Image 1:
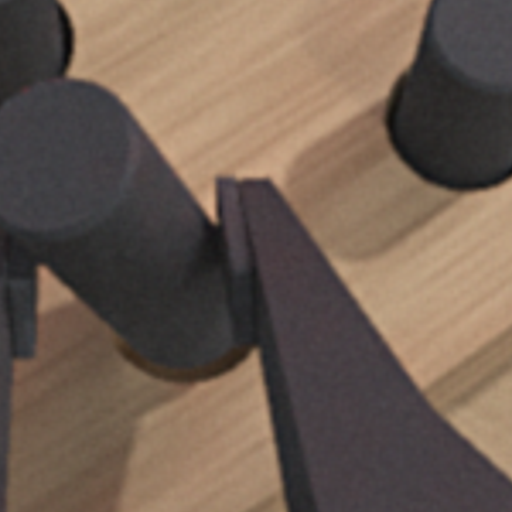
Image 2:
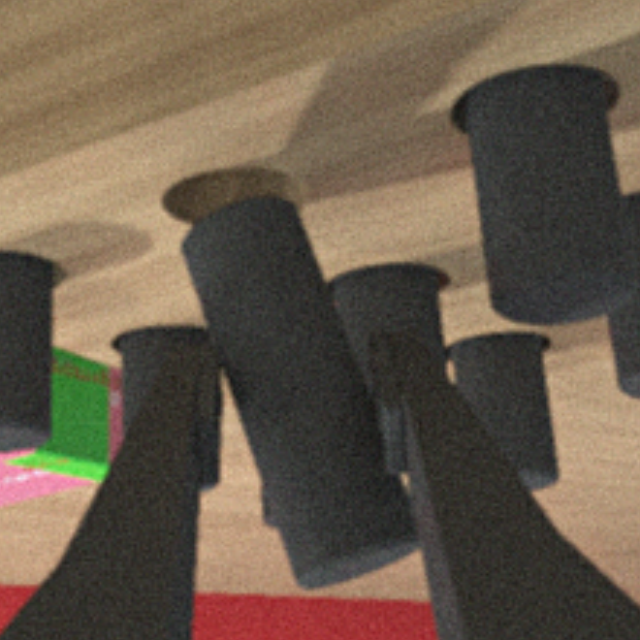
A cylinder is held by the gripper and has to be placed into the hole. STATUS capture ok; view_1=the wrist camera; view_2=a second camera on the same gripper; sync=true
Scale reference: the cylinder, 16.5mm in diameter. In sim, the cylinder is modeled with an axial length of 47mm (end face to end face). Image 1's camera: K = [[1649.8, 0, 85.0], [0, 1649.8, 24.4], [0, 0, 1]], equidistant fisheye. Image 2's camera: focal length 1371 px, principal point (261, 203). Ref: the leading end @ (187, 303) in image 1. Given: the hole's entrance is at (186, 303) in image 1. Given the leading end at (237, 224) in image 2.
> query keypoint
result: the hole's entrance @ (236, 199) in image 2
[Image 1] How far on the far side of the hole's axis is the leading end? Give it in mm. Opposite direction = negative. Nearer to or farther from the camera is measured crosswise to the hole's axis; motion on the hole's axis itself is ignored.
-1
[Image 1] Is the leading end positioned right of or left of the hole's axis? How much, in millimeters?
0 mm
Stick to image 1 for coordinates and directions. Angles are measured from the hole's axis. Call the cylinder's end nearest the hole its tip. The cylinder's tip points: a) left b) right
b
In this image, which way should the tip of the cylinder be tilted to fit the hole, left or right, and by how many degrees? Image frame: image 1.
Left, 15.9 degrees
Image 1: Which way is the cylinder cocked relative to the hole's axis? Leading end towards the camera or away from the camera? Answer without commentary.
away
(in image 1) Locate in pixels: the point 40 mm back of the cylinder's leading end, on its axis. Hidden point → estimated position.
(76, 181)
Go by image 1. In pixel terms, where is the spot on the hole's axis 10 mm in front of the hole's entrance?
(187, 275)
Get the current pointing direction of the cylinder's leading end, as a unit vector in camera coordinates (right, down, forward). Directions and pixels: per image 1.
[0.32, 0.44, 0.84]
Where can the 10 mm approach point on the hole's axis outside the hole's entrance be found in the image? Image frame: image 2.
(240, 269)
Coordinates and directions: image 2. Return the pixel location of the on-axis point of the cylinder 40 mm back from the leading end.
(343, 511)
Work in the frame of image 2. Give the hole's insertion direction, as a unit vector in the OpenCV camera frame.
[-0.05, -0.91, 0.41]
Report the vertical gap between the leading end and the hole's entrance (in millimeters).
4 mm
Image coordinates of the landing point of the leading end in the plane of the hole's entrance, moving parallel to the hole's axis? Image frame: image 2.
(235, 195)
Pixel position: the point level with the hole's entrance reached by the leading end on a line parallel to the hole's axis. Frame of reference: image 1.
(186, 314)
